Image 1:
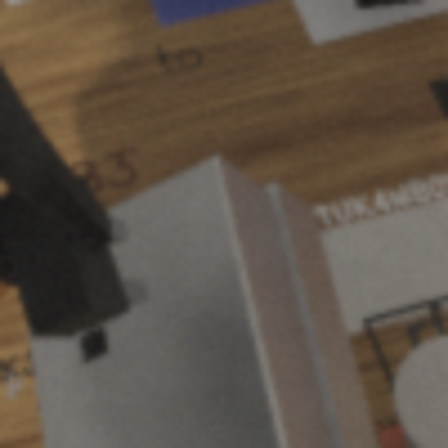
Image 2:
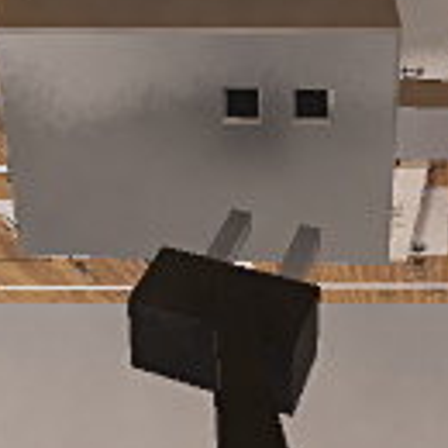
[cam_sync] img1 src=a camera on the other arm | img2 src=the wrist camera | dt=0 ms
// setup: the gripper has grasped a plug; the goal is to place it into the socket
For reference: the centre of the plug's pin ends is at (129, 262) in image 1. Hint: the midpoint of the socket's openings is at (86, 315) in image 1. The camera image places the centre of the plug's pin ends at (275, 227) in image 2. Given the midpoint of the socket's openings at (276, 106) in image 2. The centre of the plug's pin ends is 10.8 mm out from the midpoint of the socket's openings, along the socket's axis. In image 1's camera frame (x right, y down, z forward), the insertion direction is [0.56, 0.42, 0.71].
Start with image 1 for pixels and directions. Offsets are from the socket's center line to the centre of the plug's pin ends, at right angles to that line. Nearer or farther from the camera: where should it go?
farther
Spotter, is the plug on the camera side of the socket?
Yes
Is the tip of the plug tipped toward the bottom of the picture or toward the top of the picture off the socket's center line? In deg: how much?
12 degrees up
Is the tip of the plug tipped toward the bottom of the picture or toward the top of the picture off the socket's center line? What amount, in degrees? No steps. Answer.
12 degrees up
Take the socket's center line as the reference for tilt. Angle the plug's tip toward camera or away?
toward
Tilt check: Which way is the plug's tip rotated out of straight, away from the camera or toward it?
The tip is rotated 13° away from the camera.
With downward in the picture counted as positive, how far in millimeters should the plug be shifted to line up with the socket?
+12.5 mm
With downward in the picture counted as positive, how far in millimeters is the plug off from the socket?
-12.5 mm
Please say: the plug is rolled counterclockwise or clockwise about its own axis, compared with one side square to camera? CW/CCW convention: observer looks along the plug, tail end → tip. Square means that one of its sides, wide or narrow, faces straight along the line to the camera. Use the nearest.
Counterclockwise
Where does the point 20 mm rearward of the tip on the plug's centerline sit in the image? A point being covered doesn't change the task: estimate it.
(74, 256)
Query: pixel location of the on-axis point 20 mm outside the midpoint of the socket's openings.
(25, 282)
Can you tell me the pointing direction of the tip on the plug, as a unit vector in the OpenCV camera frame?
[0.49, 0.16, 0.86]
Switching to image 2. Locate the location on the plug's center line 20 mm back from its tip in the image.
(235, 305)
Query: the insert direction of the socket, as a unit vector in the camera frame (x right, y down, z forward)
[0.10, -0.41, 0.90]
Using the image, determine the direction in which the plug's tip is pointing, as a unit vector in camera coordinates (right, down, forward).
[0.39, -0.39, 0.83]
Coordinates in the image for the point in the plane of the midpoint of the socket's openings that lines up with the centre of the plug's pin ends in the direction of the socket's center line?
(276, 189)
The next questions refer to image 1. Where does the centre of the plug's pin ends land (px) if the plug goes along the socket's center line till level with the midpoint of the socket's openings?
(160, 281)
